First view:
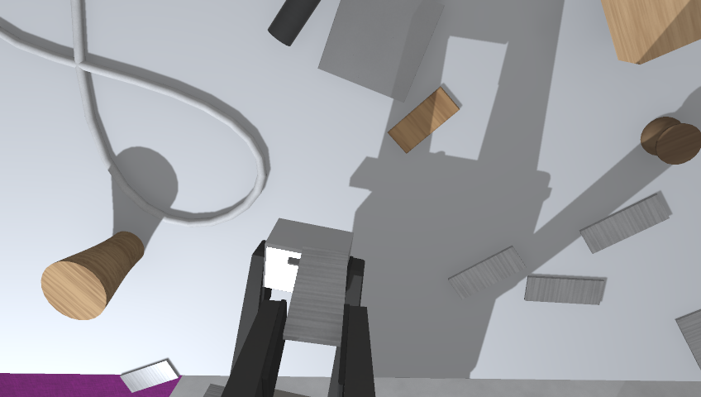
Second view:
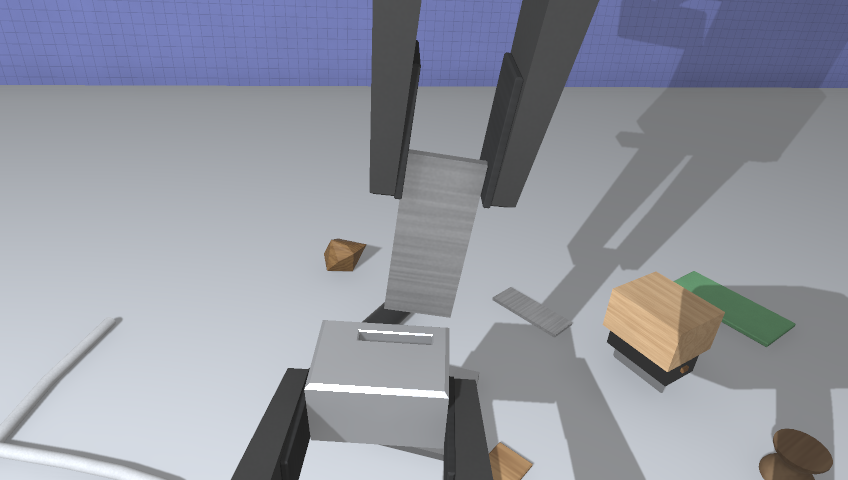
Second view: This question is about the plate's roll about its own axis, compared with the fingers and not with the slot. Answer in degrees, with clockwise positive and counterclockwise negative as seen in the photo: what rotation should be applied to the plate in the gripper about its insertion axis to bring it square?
-5°
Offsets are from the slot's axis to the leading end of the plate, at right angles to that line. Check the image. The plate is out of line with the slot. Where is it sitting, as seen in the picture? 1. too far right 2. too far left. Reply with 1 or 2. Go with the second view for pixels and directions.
1
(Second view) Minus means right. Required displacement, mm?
5.6 mm
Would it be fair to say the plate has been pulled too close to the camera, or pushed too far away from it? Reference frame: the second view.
pushed
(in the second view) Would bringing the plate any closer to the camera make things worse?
No
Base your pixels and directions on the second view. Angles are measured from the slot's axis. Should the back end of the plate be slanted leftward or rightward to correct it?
It should be slanted leftward.
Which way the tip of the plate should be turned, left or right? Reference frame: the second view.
It should be turned to the right.
